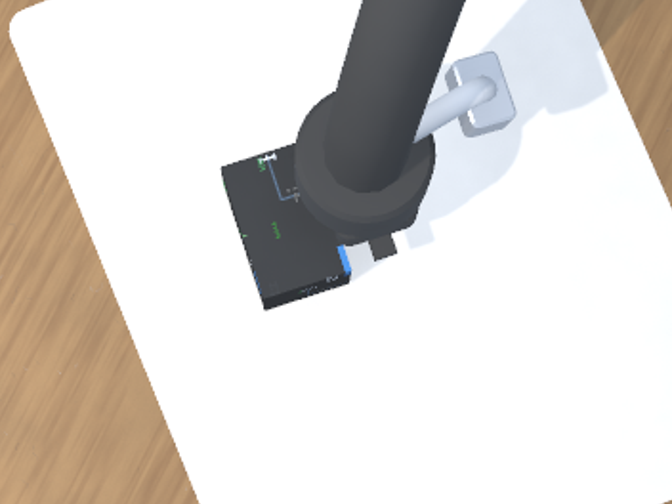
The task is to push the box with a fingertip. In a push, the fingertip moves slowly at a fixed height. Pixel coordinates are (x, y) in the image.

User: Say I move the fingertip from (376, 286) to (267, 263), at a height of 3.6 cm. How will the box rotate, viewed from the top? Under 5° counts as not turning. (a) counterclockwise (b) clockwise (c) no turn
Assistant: b
